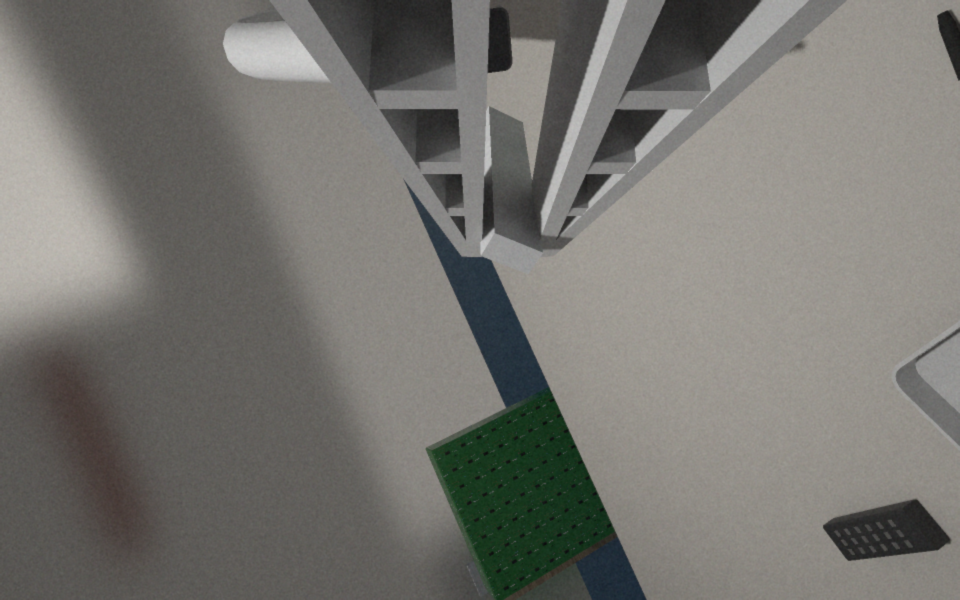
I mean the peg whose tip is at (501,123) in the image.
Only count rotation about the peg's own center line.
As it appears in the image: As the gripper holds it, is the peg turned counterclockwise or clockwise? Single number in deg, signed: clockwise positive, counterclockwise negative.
26
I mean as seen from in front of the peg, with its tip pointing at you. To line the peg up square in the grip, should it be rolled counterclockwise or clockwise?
Clockwise
